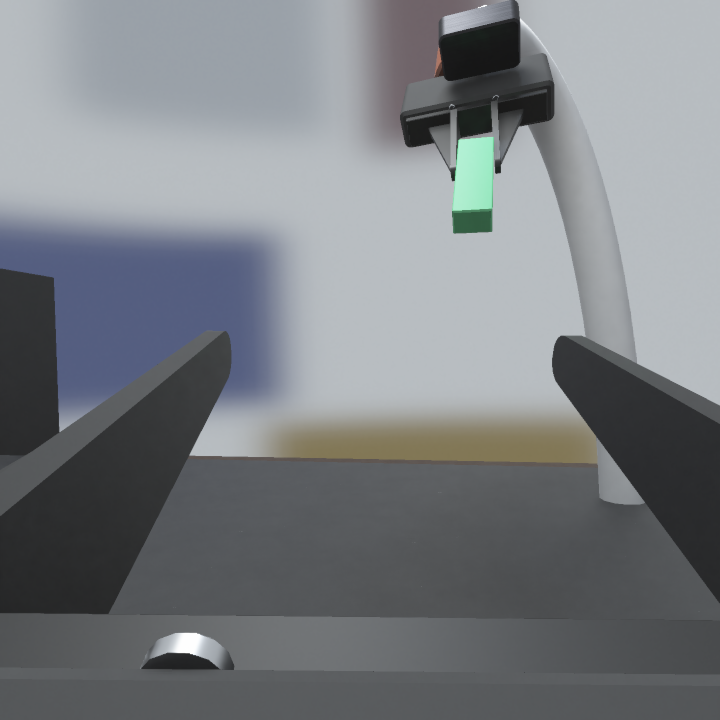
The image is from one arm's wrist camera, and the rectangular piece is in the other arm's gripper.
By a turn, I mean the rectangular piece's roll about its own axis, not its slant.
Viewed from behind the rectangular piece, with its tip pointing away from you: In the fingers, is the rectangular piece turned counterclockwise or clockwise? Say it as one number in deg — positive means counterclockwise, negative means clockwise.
5
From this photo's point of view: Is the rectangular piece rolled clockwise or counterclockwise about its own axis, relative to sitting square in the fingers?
clockwise
